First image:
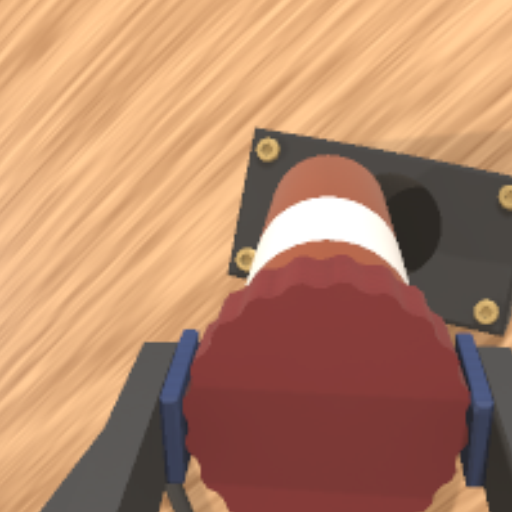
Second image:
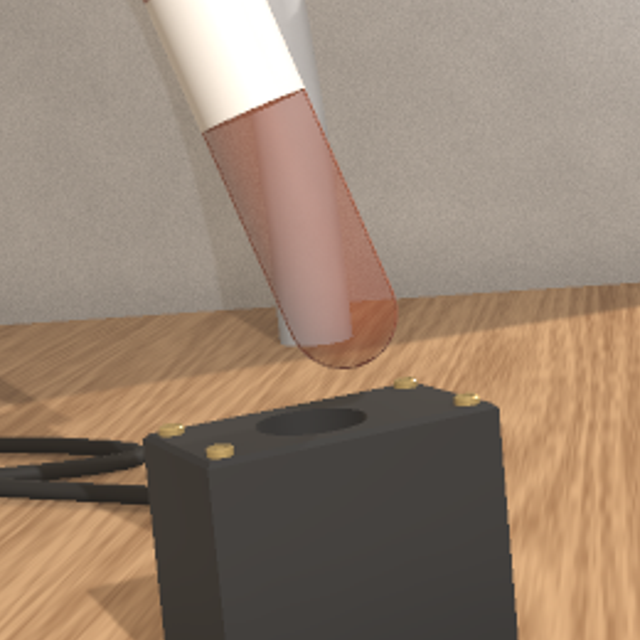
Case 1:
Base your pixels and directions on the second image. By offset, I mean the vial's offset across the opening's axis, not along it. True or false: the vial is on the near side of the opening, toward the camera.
False
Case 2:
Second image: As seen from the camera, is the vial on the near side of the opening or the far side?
far
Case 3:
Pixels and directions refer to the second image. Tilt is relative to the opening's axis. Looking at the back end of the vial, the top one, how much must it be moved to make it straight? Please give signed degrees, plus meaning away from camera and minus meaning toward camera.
-3.3°
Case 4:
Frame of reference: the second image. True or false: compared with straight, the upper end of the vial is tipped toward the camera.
False
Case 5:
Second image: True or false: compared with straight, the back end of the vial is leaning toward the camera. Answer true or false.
false
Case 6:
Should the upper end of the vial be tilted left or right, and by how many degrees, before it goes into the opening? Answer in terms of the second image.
Right, 18.3 degrees
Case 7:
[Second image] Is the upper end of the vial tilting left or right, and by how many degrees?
Left, 18.3 degrees
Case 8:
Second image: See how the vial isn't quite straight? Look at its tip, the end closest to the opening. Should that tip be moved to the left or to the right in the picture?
Left
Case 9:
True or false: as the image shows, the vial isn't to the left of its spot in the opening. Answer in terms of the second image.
True
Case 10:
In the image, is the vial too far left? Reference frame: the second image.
No
